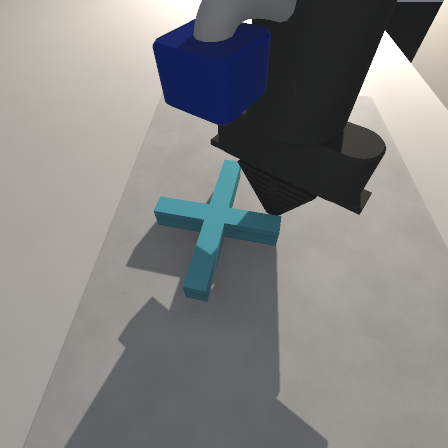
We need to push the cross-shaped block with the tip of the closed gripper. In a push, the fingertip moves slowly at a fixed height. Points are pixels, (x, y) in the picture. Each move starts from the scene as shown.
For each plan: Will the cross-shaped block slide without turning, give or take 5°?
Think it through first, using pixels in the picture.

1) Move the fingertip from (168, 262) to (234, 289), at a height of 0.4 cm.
Center of mass: (217, 220)
Looking along the push, its line passes 5.2 cm right of the center of mass.
Pushing on the right turns it counterclockwise.
Answer: No

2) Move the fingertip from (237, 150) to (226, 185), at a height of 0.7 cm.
Center of mass: (217, 220)
Looking along the push, its line passes 0.2 cm right of the center of mass.
That leaves almost no lever to turn it.
Answer: Yes

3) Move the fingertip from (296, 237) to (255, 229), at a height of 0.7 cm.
Center of mass: (217, 220)
Looking along the push, its line passes 0.1 cm right of the center of mass.
That leaves almost no lever to turn it.
Answer: Yes

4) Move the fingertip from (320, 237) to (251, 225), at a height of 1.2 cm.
Center of mass: (217, 220)
The line of the push goes through the center of mass.
That leaves almost no lever to turn it.
Answer: Yes

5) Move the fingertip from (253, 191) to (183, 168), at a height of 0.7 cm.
Center of mass: (217, 220)
Looking along the push, its line passes 5.1 cm right of the center of mass.
Pushing on the right turns it counterclockwise.
Answer: No

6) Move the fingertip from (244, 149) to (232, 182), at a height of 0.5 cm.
Center of mass: (217, 220)
The line of the push goes through the center of mass.
That leaves almost no lever to turn it.
Answer: Yes
